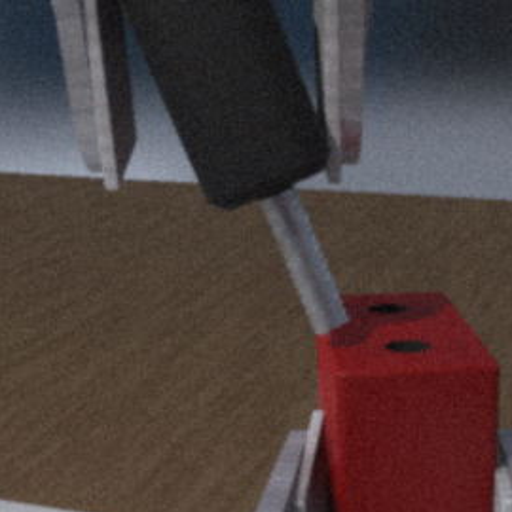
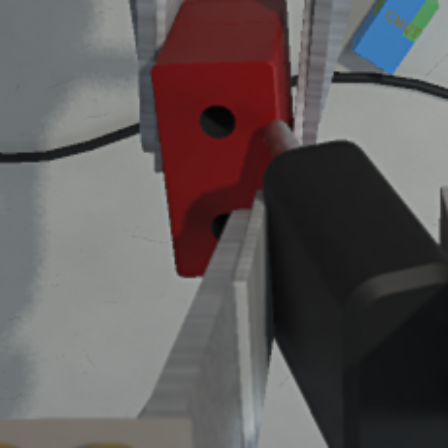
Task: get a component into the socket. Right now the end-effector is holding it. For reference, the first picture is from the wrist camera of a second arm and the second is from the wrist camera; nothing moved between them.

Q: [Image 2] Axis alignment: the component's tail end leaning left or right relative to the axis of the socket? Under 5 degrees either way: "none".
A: Right

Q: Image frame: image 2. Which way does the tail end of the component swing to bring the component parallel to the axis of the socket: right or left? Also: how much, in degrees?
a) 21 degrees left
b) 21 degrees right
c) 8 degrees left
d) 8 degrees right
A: a

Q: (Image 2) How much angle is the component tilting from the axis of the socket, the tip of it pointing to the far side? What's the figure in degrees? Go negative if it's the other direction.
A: 0

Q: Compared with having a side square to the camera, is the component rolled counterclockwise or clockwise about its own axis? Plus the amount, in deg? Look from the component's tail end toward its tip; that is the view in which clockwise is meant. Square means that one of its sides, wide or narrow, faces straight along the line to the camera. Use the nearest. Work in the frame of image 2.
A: 25 degrees clockwise

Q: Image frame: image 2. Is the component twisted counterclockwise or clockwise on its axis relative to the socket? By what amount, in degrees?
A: 1 degree clockwise
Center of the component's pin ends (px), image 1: [330, 316]
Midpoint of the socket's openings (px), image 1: [397, 326]
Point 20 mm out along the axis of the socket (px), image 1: [396, 168]
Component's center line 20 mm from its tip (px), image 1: [268, 168]
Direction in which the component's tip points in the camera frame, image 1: [0.37, 0.88, 0.31]
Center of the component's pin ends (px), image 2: [276, 184]
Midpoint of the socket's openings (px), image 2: [222, 176]
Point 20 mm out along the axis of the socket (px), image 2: [208, 238]
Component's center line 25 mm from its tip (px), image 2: [330, 270]
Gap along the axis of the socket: 1.5 mm
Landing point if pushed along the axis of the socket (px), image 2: [277, 180]
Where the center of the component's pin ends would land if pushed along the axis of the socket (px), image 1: [330, 327]
